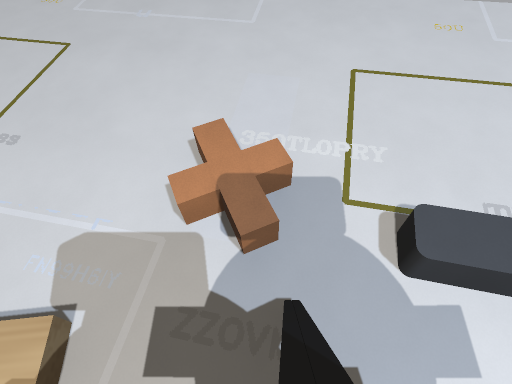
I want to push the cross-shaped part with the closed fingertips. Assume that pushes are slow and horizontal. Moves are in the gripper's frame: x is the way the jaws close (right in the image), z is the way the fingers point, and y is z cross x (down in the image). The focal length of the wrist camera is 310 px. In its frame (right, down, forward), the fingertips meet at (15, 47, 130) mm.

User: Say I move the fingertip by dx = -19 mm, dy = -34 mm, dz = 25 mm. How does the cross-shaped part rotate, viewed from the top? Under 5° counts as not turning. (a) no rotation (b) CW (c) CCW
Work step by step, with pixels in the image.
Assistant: The push goes from (291, 304) to (249, 216).
In the image, it goes mostly up.
The center of mass is at (232, 180). Projected to the push's height, it's at (233, 185).
The push's line passes through the center of mass.
Pushing up, through the center of mass, slides it with almost no turn.
Answer: a
